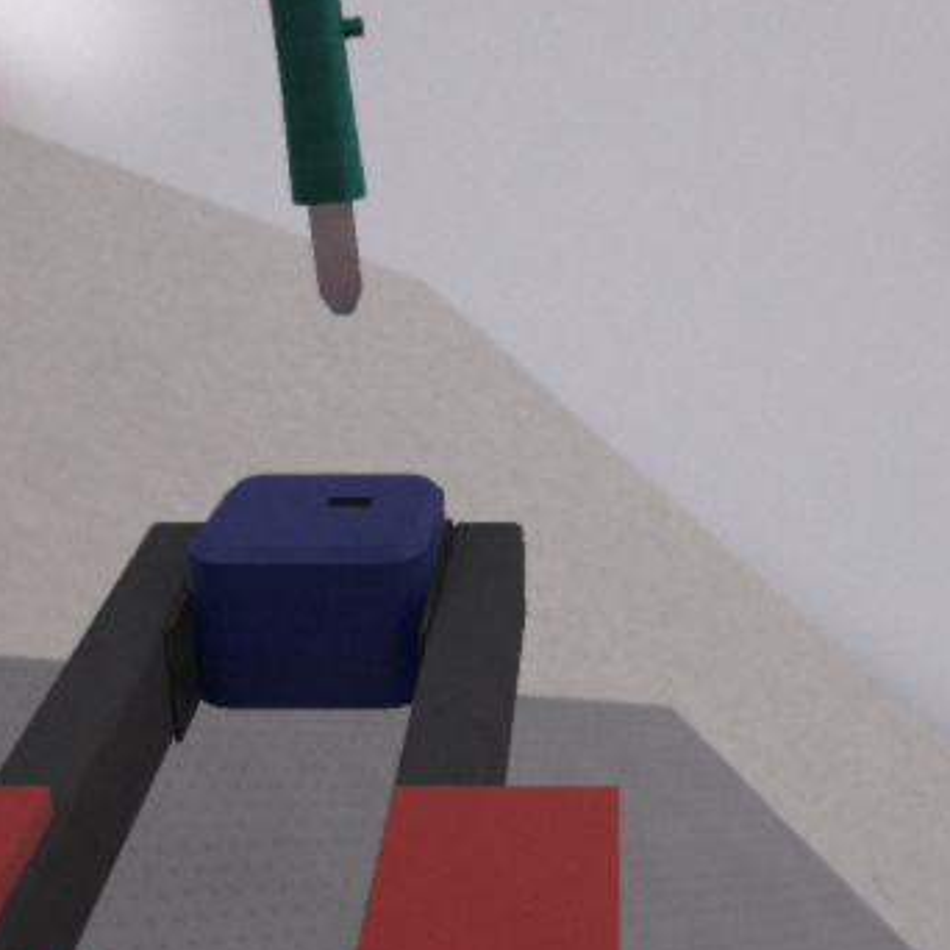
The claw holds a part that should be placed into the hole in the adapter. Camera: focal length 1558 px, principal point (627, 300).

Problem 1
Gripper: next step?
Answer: Tilt the part's rear end 4.2 degrees right and 2.6 degrees to the far side, pivoting on its leading end. Twist it 8.6 degrees clockwise, as seen from its rear end. Move the part 4 mm to the near side. Then push it straight in.
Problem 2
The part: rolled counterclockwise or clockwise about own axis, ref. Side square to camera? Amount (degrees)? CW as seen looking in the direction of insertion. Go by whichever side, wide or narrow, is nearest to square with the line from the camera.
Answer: Unclear from this view: probably between 15.0 degrees clockwise and 15.0 degrees counterclockwise. I'd look again from closer, or from another side.
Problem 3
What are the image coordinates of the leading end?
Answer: (344, 313)
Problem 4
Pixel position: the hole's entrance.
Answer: (349, 502)
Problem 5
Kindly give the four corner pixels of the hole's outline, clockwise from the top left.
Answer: (329, 497), (374, 497), (370, 506), (324, 506)
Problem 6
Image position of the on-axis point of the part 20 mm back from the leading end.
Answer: (321, 130)
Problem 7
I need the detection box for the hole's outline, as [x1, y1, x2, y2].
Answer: [324, 497, 374, 506]
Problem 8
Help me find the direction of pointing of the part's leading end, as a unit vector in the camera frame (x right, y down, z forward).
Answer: [0.06, 0.95, 0.30]
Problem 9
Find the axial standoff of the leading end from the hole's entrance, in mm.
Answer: 20
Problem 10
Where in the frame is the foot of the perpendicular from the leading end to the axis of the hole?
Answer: (341, 323)
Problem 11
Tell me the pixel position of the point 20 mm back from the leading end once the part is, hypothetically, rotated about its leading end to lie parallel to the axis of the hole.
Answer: (335, 128)
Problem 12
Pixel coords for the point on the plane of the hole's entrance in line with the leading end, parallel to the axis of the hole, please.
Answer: (352, 488)
